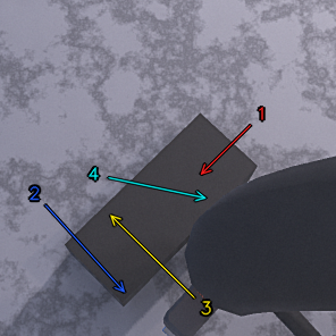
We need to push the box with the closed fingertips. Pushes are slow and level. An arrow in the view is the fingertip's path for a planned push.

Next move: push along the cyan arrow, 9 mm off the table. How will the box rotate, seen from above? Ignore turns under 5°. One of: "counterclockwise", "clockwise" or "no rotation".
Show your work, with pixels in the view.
The push goes from [108, 177] to [205, 197].
In the view, it goes mostly right.
The center of mass is at [161, 210].
The push's line passes above the center of mass.
Pushing right, above the center of mass, turns it clockwise.
Answer: clockwise
